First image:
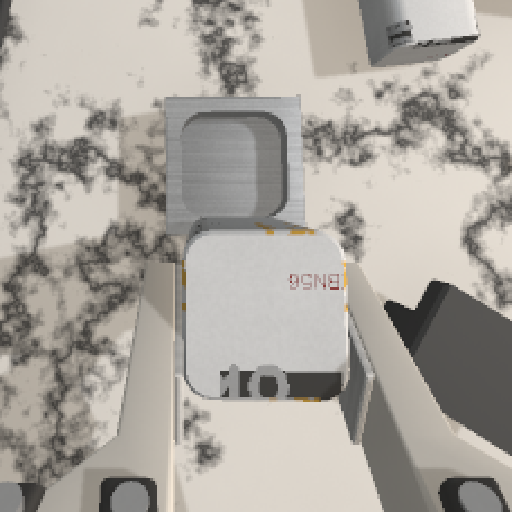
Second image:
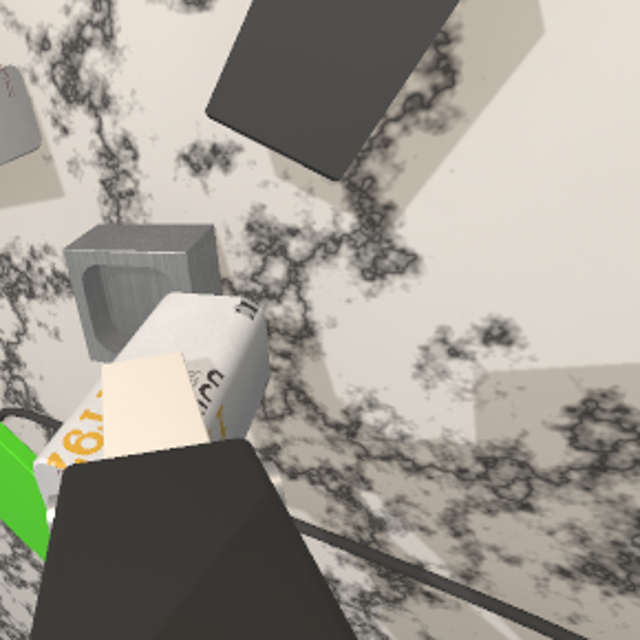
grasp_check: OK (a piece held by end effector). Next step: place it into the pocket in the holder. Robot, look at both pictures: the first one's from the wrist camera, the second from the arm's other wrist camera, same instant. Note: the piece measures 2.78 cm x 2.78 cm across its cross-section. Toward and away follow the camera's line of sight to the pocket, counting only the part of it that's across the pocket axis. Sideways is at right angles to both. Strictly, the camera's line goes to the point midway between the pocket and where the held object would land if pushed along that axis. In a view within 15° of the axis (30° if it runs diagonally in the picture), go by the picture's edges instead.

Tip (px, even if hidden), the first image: (238, 266)
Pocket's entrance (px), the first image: (234, 163)
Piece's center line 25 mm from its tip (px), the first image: (246, 280)
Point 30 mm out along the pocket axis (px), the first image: (246, 154)
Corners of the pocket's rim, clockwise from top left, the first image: (181, 111), (286, 111), (290, 217), (181, 218)
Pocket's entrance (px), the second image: (131, 313)
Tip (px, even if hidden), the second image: (215, 338)
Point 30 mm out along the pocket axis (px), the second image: (79, 368)
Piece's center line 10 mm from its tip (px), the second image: (202, 360)
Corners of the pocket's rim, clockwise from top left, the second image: (77, 263), (172, 268), (187, 364), (98, 350)
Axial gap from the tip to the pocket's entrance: 7.5 mm
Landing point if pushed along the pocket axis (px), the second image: (225, 324)
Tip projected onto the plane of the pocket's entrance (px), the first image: (235, 264)
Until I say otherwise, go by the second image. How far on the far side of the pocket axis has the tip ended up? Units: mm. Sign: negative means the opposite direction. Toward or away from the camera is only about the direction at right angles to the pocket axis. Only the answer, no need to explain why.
-19.1
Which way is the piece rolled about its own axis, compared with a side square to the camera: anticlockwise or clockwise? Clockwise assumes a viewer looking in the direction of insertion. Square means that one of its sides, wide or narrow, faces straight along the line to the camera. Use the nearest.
Anticlockwise
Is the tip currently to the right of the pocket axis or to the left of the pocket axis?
Right
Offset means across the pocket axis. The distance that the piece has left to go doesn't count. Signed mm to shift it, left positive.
22.8 mm
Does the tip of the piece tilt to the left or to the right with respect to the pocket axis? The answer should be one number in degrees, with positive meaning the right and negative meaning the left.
-2.4
